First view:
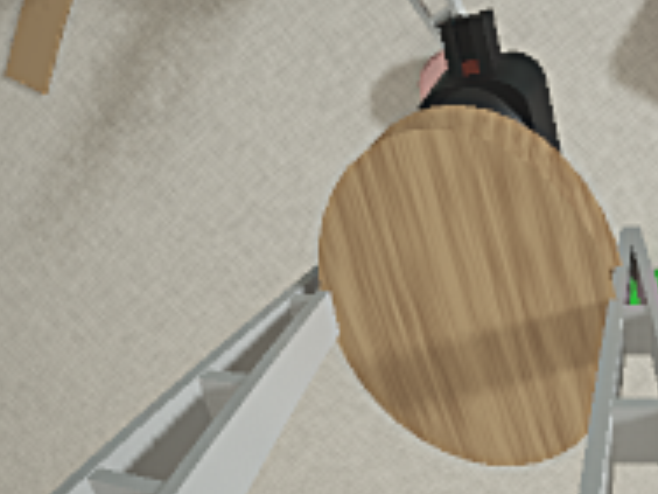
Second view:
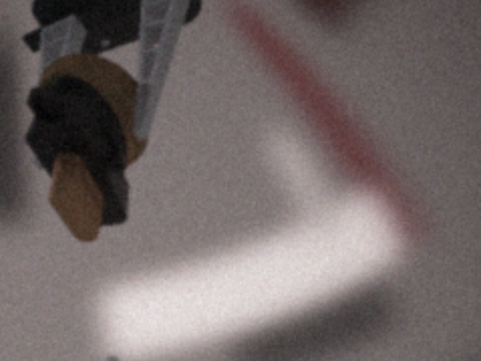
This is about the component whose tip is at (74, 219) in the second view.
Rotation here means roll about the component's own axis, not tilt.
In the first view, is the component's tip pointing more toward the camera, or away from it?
Away

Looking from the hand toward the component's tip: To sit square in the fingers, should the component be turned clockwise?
Yes

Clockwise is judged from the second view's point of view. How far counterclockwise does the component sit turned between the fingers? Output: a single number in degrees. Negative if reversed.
-8

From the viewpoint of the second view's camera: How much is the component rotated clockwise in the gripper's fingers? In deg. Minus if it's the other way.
8
